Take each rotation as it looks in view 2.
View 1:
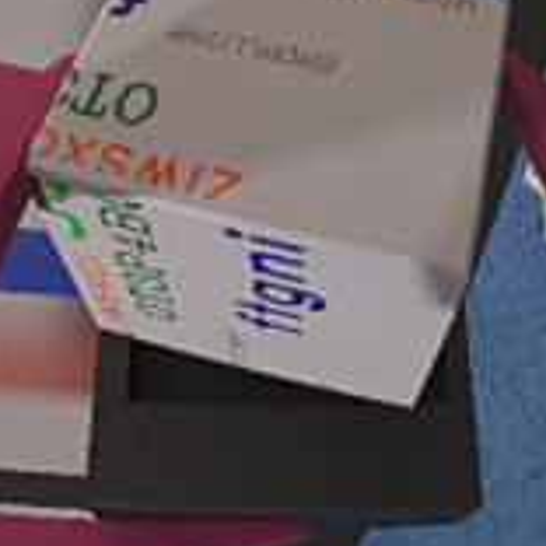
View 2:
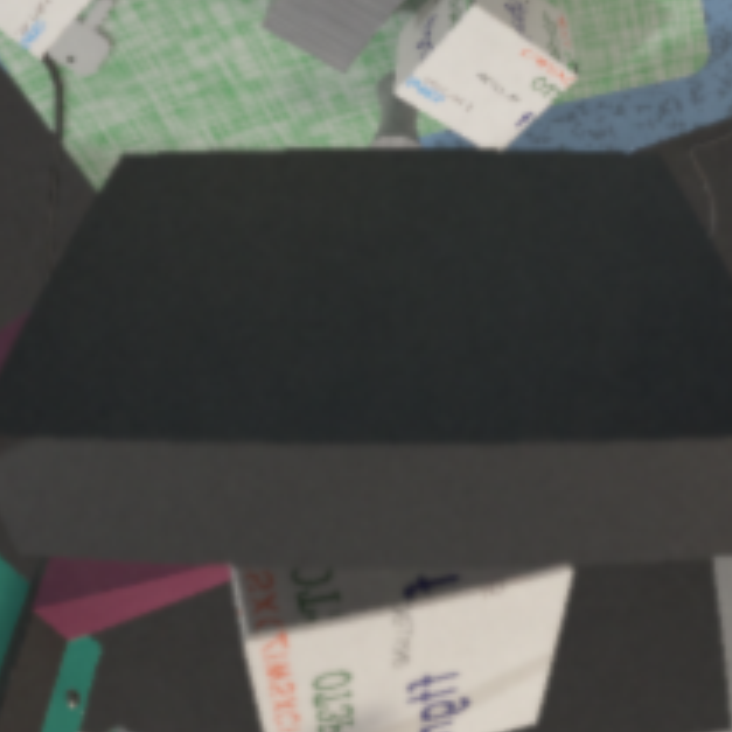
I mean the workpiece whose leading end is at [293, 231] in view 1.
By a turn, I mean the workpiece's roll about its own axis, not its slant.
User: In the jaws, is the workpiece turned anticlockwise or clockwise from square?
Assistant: anticlockwise
